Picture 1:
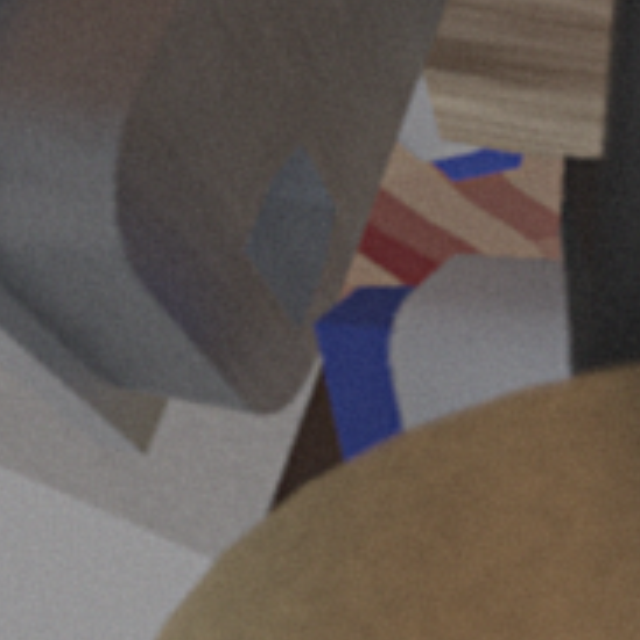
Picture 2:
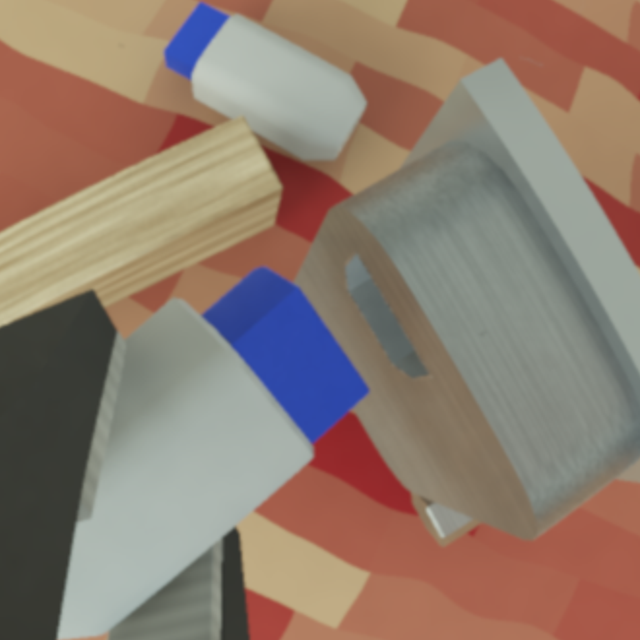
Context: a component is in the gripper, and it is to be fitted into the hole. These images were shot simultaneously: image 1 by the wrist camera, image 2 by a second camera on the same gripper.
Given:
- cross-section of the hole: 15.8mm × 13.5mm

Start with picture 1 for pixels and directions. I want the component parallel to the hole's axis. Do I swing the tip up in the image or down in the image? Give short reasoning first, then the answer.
Tip at (364, 363)
10 mm back along its center line: (458, 373)
If it were straight, that would be at (464, 381)
The difference has a component of 8.3 px up in the image
At about 10.89 px/mm, that's 8.3 / 10.89 = 0.8 mm
Its rear end leans asin(0.8 / 10) = 5° that way, so its tip points down in the image
So: Up
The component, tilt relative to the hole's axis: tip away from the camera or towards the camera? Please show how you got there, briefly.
Tip at (364, 363)
10 mm back along its center line: (458, 373)
If it were straight, that would be at (464, 381)
The difference has a component of 5.6 px towards the camera
At about 3.29 px/mm, that's 5.6 / 3.29 = 1.7 mm
Its rear end leans asin(1.7 / 10) = 10° that way, so its tip points away from the camera
So: Away
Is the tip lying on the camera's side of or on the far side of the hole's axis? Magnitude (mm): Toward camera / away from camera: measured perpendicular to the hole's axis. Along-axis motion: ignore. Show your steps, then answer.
Picture 1: tip at (364, 363), hole at (296, 233)
Picture 2: tip at (307, 320), hole at (381, 321)
Let g be the gap along the axis, d the offset away from picture 1's camera, and s the offset downward in picture 1
s ≈ 11.3 mm
In picture 1 it looks 7.8 mm out along the axis: 0.9 g + 0.43 d - 0.02 s = 7.8
In picture 2 it looks -4.1 mm across the axis (down is positive): -0.9 d - 0.43 s = -4.1
Solving: g = 9.3 mm, d = -0.8 mm
So: 0.8 mm to the camera's side
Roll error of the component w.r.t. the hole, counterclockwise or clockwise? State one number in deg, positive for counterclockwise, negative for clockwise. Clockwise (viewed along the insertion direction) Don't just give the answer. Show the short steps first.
Across its tip, its midline runs from (348, 291) to (378, 432)
Matched to the hole, that would run from (326, 325) to (397, 398)
So it's rolled about 34° clockwise
So: -34
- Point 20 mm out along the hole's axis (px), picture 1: (493, 263)
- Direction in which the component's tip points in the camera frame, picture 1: [-0.91, -0.08, 0.41]
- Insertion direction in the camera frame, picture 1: [-0.95, -0.16, 0.25]
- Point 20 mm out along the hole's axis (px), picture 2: (237, 407)
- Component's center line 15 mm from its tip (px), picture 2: (198, 415)
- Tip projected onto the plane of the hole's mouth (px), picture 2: (381, 276)
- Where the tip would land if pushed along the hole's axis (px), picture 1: (274, 347)
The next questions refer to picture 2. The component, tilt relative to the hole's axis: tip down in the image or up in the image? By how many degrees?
11° up
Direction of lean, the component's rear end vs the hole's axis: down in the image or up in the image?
Down
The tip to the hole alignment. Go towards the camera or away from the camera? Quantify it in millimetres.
10.4 mm away
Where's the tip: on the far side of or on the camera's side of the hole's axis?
Camera's side
